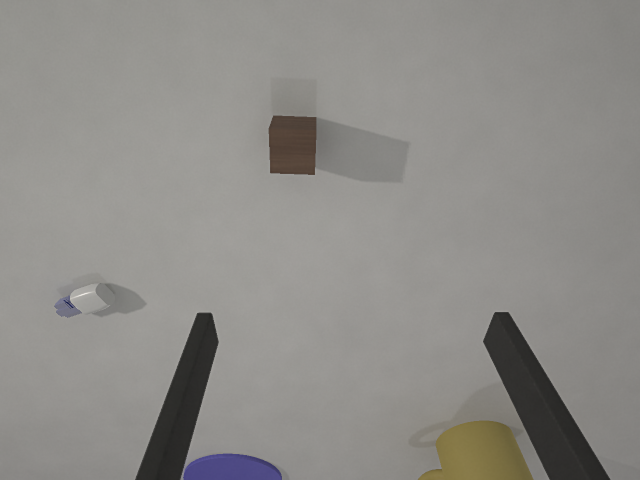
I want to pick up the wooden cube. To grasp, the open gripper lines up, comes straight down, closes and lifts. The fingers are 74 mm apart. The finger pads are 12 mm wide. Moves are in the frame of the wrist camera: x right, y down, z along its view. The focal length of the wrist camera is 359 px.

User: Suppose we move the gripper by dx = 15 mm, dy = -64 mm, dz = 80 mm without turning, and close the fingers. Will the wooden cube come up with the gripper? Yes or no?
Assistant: No

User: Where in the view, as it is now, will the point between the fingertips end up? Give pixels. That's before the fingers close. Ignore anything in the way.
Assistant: (367, 158)

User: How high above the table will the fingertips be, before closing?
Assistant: 6 mm
